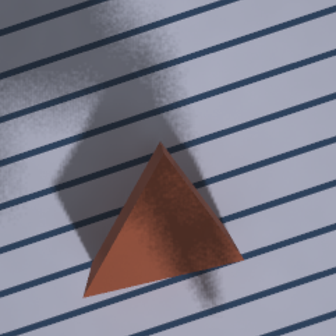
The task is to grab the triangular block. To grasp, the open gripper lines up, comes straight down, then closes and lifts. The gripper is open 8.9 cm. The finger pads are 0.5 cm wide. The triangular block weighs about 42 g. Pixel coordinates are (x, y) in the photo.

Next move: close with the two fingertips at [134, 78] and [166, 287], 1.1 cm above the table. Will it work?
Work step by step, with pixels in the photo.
Way in: clear.
The fingers overlap it by 2.3 cm from their tips.
Width at the pads: 3.9 cm
Once gripped, the pads press on it about 25° from head-on.
Weight: about 42 g
Center of mass: [161, 223], 0.5 cm horizontally from the middle of where it's gripped
The pads can hold that.
Answer: Yes.
